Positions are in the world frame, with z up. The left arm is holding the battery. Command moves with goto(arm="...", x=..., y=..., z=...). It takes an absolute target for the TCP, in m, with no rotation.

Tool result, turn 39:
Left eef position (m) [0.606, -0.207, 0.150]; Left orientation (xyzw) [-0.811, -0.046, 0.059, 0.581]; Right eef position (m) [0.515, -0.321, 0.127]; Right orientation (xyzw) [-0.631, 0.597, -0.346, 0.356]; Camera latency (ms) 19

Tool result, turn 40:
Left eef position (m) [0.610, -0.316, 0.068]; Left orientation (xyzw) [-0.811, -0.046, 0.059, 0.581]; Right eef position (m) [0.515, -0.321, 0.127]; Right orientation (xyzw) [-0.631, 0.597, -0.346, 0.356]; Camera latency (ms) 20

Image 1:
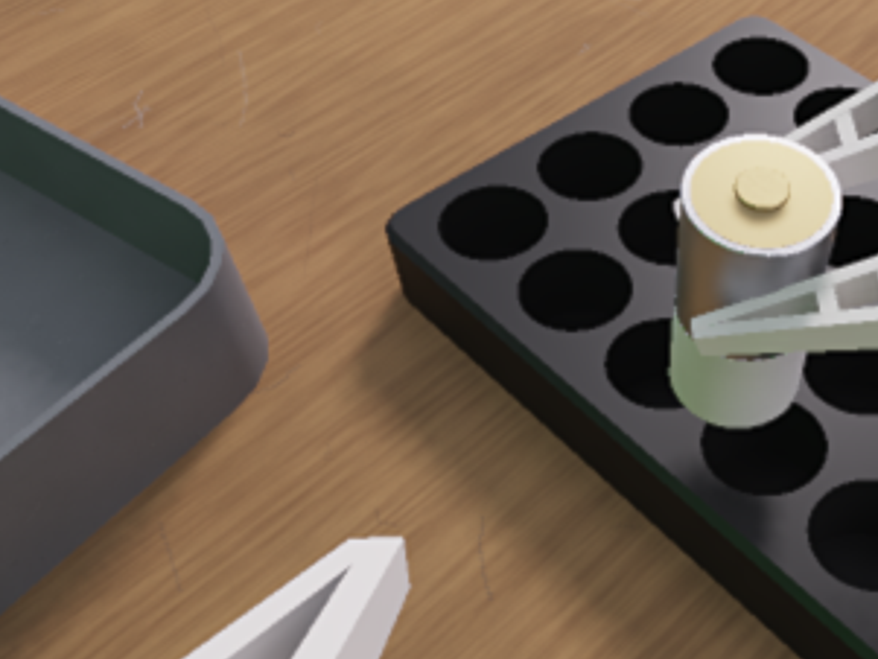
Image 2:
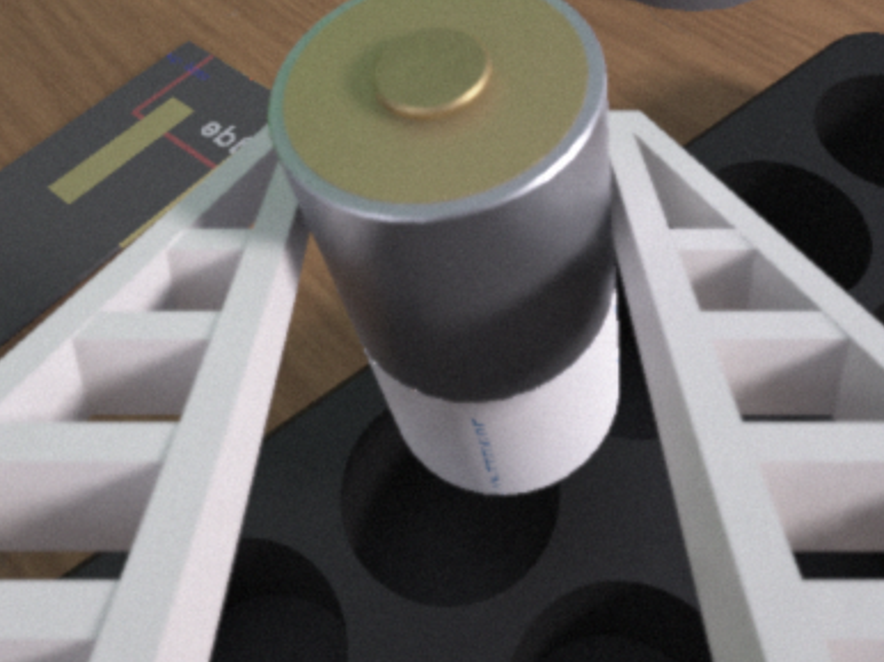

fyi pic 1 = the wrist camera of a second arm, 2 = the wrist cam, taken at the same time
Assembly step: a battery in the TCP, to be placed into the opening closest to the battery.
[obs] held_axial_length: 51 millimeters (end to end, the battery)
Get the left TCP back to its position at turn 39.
goto(arm="left", x=0.606, y=-0.207, z=0.150)
